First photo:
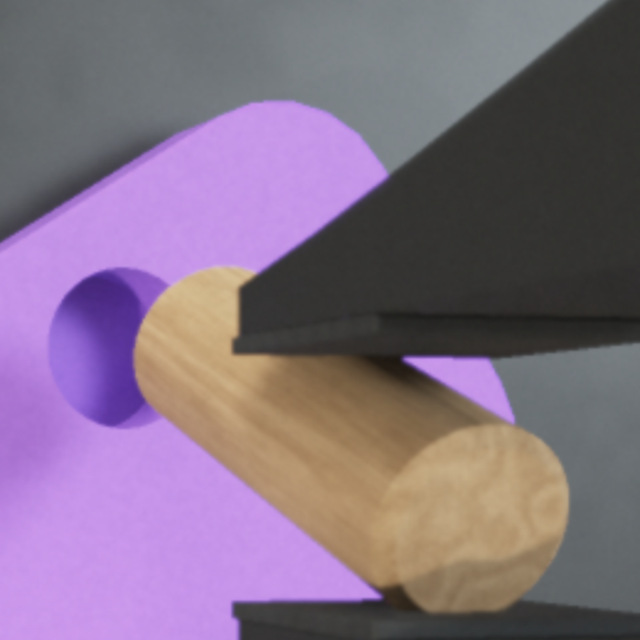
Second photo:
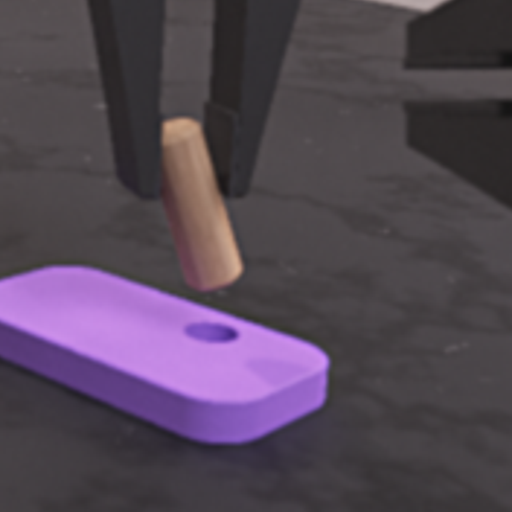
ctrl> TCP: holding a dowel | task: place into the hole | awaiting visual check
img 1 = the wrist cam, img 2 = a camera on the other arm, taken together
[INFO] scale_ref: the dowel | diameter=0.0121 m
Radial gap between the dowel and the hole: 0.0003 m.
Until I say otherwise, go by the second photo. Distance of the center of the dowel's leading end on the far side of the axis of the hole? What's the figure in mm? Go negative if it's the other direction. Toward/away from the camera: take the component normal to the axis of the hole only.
-1.2
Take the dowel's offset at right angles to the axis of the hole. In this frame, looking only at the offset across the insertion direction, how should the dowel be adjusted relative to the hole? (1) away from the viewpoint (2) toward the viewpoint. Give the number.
1
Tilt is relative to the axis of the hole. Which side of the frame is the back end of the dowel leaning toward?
Left
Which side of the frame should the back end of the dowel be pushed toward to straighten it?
Right
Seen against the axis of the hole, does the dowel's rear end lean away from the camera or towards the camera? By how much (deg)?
towards, 9°
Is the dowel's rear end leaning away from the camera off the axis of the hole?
no
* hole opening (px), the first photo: [123, 348]
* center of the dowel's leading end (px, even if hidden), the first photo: [208, 344]
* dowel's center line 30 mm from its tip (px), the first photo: [429, 499]
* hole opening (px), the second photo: [211, 332]
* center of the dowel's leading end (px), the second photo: [215, 278]
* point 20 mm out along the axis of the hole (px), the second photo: [218, 243]
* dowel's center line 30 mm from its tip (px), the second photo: [176, 152]
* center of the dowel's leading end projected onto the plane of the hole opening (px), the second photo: [210, 334]
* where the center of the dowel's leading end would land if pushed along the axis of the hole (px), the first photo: [136, 355]
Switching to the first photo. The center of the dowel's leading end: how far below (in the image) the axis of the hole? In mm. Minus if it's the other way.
0.7
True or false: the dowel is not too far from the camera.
False
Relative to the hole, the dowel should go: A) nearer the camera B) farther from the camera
A
